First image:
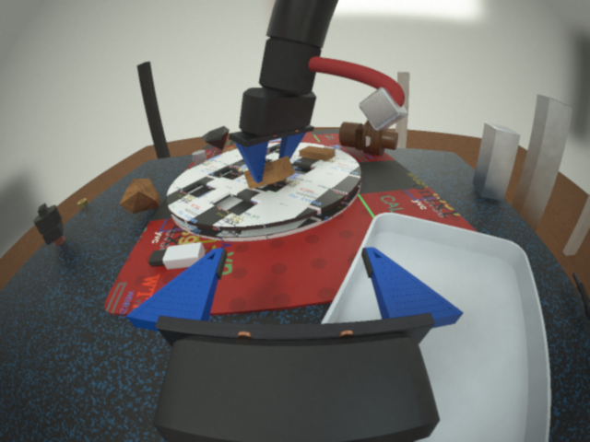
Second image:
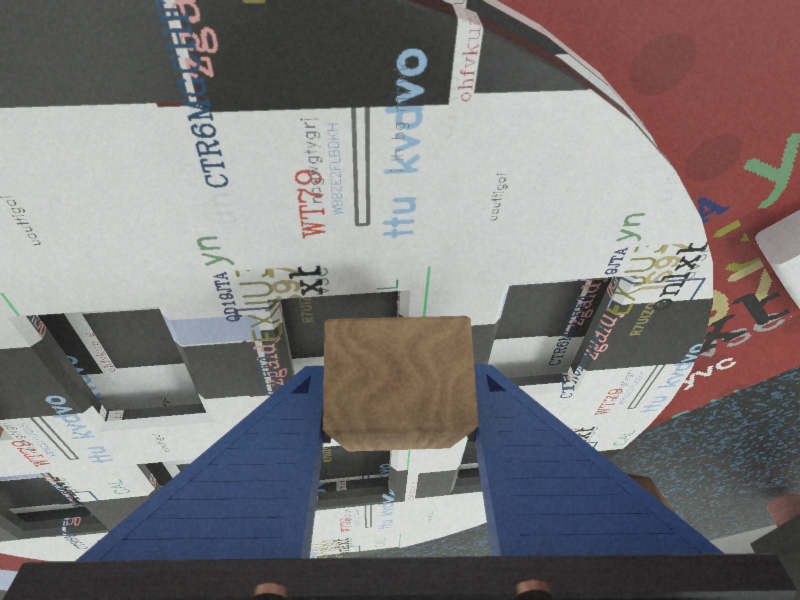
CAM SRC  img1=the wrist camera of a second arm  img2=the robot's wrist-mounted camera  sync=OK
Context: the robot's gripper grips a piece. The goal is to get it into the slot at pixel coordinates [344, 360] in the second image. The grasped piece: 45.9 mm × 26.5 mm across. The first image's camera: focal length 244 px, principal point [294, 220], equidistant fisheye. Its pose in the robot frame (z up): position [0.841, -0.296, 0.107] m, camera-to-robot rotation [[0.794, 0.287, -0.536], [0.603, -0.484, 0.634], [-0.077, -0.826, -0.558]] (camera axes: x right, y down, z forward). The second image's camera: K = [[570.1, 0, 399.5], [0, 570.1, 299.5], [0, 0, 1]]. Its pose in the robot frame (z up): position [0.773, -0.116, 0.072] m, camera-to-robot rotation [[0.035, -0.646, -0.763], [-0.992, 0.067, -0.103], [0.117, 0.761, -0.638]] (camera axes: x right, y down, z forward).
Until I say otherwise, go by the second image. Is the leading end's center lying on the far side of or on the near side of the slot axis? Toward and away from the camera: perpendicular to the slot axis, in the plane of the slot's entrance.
Near side

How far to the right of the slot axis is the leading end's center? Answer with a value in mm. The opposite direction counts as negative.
13

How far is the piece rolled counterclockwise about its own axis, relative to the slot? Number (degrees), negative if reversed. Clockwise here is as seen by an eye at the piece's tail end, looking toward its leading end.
3

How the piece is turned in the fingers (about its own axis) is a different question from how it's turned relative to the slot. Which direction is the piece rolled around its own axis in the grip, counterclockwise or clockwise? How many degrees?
0 degrees

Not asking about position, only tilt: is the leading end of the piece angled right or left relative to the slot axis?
Right

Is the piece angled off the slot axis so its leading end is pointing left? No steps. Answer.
No

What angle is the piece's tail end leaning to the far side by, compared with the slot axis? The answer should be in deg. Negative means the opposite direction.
22

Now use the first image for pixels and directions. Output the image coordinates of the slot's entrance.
[268, 182]

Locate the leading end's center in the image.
[271, 181]

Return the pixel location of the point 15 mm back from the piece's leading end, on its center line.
[266, 168]

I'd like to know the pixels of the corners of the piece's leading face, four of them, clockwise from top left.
[250, 189], [265, 181], [293, 174], [279, 181]

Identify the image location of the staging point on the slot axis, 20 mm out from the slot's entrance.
[265, 166]

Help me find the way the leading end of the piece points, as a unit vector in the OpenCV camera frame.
[0.33, 0.90, 0.27]

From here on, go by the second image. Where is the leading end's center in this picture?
[397, 346]

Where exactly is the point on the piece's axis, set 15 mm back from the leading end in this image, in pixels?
[399, 415]

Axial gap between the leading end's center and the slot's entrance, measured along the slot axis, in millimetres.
9 mm

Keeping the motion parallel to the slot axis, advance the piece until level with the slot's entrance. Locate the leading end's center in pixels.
[392, 313]

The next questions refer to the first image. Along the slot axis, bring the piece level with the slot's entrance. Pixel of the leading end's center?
[272, 189]

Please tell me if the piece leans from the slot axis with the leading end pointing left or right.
Right
